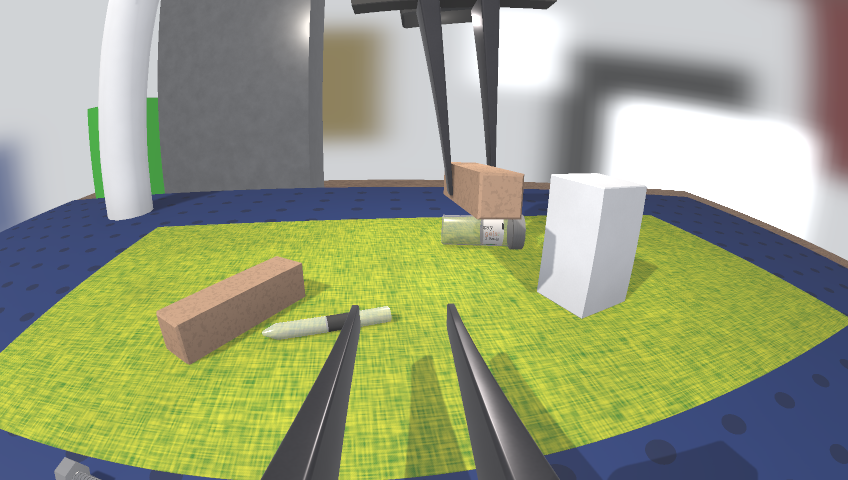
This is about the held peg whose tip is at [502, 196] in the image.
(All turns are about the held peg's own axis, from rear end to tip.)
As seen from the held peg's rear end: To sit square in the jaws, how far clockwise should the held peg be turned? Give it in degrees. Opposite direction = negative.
6.0
